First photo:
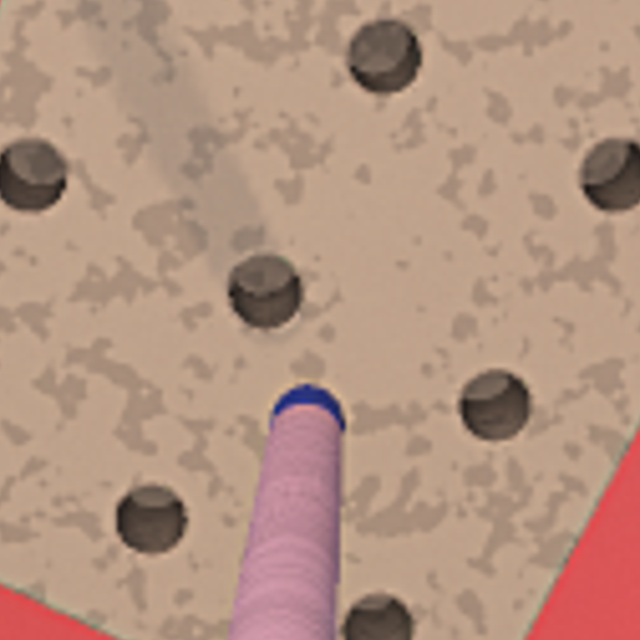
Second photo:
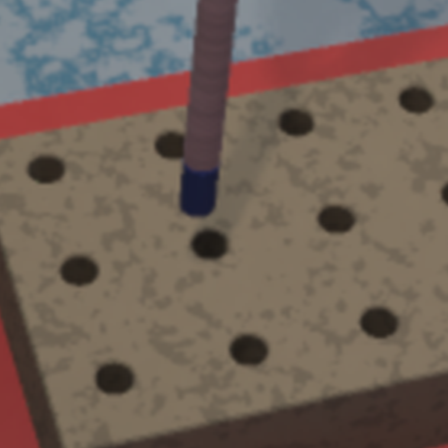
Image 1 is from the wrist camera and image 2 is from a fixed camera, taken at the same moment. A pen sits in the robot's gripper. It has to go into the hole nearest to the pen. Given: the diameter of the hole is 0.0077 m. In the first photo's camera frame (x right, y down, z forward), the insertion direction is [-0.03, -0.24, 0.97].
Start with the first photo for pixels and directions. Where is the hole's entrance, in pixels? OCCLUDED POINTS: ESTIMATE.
(266,294)
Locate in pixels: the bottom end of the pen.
(307,420)
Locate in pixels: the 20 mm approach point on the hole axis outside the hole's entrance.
(270,331)
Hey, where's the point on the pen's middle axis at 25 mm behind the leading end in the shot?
(303,461)
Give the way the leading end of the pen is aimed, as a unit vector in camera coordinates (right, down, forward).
[0.02, -0.16, 0.99]
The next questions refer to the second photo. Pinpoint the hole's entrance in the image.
(209,243)
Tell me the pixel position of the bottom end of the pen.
(196,208)
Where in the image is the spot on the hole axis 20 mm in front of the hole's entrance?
(214,181)
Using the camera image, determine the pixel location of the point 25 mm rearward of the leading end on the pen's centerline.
(206,115)
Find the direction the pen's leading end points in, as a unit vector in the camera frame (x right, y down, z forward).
[-0.11, 0.69, 0.72]
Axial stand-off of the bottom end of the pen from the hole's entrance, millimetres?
21.8 mm
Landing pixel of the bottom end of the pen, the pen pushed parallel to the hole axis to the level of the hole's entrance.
(191,275)
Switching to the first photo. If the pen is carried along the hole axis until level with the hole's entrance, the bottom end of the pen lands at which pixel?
(300,373)
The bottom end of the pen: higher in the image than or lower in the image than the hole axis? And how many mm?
8.5 mm lower
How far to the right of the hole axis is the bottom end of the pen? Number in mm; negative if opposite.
+3.7
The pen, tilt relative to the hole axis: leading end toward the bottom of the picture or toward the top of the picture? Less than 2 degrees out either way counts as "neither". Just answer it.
Down
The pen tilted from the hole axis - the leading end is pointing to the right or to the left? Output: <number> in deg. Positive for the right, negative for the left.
+3
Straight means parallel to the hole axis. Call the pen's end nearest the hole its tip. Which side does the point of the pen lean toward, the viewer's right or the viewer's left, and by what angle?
The viewer's right, 3°
